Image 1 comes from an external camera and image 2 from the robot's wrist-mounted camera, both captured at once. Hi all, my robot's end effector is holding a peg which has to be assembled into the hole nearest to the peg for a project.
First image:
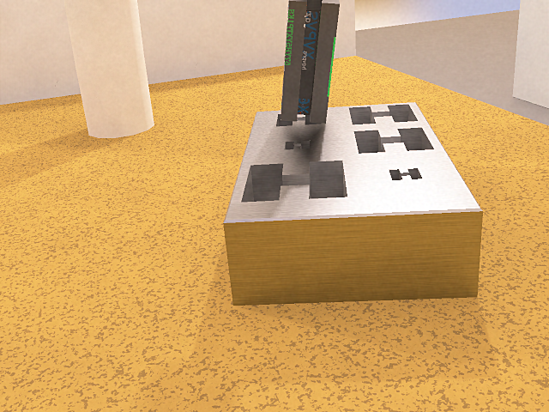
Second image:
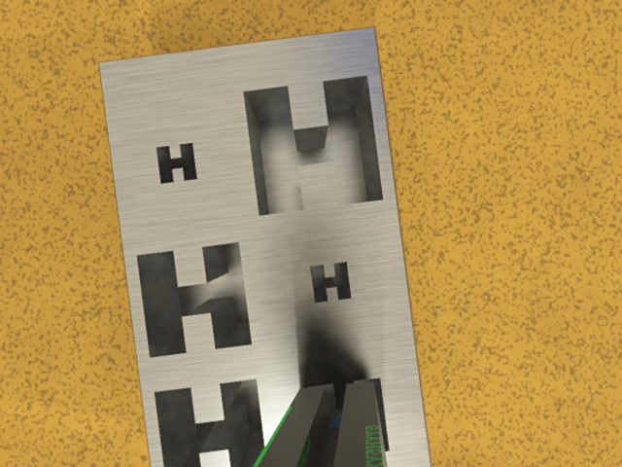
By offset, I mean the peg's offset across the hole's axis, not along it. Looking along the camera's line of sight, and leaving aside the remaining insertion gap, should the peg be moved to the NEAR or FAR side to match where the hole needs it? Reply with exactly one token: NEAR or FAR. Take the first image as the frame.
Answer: FAR
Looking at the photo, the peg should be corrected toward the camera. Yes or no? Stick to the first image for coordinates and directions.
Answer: No
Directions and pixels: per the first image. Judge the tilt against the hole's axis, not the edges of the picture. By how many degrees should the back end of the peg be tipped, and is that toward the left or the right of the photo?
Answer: 7.8°, toward the left.
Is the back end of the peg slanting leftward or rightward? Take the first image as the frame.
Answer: It slants rightward.
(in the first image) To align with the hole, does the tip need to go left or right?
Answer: Left
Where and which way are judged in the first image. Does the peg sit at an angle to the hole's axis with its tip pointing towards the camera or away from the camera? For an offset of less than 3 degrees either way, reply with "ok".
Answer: Away
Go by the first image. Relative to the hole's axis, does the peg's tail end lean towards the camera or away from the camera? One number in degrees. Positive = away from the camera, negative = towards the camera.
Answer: -10.9
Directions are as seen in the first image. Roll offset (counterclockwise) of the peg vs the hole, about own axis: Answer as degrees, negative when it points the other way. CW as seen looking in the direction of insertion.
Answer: 1.5
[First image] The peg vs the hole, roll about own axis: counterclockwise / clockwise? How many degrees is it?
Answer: 1.5 degrees counterclockwise
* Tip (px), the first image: [303, 111]
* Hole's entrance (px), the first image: [298, 118]
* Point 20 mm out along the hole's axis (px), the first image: [297, 94]
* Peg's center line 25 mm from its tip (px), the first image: [305, 83]
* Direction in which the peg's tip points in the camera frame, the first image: [-0.06, 0.82, 0.56]
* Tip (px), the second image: [341, 425]
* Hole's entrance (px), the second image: [348, 419]
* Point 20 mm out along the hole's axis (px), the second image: [354, 447]
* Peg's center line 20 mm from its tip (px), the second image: [338, 447]
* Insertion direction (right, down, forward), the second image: [0.00, 0.00, 1.00]
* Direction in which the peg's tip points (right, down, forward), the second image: [0.16, 0.16, 0.97]
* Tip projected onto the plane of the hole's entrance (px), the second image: [340, 418]
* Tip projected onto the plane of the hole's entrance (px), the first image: [303, 118]
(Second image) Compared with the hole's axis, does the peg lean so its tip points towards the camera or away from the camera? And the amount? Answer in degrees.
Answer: 11.0 degrees away
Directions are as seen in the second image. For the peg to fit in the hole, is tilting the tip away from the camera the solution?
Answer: No
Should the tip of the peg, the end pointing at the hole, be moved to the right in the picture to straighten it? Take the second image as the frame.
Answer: No
